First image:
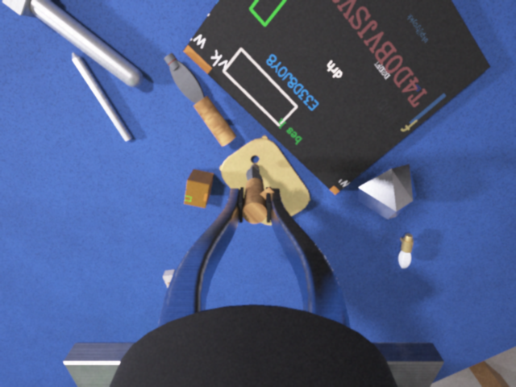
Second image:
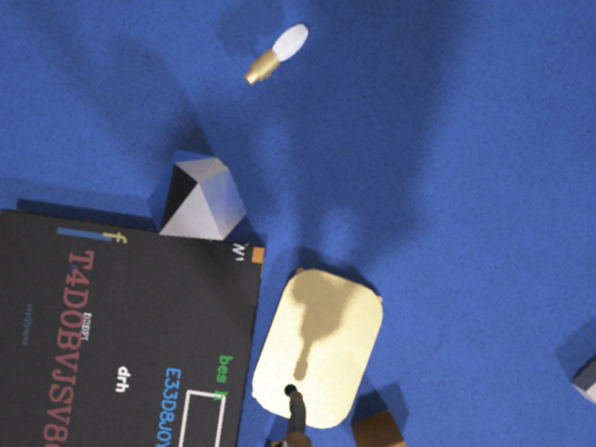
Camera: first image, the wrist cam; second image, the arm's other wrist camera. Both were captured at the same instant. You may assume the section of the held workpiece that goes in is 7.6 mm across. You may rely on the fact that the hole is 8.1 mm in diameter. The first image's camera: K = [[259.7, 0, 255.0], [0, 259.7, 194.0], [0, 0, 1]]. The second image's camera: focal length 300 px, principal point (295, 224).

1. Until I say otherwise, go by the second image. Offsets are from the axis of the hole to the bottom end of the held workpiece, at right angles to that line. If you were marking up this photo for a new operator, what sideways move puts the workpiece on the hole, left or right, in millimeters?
Left, 3 mm

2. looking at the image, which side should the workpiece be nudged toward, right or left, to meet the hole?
left

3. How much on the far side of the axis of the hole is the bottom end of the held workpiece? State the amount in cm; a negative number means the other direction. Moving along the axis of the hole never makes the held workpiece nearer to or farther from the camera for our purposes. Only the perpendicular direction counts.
-0.2
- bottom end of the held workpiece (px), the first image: (254, 167)
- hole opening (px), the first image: (255, 159)
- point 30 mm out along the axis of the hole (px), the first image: (254, 173)
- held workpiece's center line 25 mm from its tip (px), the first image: (254, 180)
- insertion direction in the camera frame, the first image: [0.00, -0.47, 0.89]
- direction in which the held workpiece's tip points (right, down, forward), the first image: [0.00, -0.47, 0.89]
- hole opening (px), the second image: (290, 390)
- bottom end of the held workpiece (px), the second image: (296, 397)
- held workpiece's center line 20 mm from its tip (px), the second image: (296, 422)
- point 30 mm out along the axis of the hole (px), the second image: (289, 426)
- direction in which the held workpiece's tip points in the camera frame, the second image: [0.00, 0.00, 1.00]
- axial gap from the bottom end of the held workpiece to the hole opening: 1.0 cm
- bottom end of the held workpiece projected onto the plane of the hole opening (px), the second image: (296, 387)
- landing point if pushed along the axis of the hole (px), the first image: (254, 163)
